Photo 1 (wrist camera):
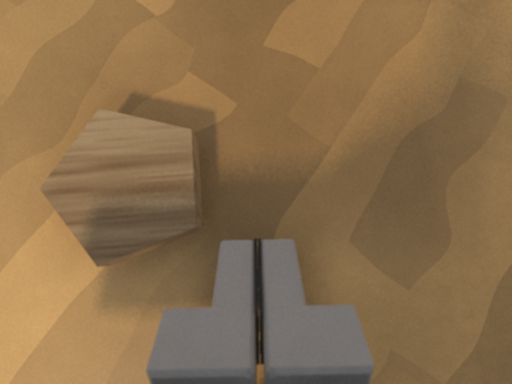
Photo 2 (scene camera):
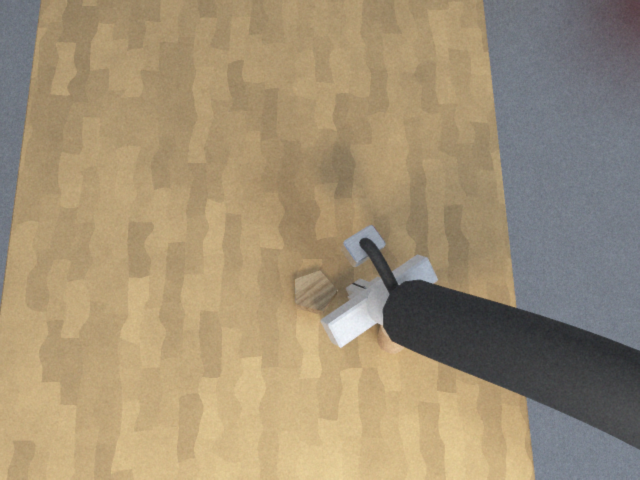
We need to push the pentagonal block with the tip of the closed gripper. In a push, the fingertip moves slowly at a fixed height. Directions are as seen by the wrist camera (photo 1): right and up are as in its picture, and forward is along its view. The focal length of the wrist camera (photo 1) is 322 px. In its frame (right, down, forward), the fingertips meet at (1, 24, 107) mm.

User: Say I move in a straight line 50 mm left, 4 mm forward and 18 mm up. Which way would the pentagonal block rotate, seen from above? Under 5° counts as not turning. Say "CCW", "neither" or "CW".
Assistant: CW

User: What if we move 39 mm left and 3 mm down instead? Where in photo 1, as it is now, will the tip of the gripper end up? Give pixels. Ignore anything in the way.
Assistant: (140, 273)

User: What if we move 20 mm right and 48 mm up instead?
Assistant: (316, 118)
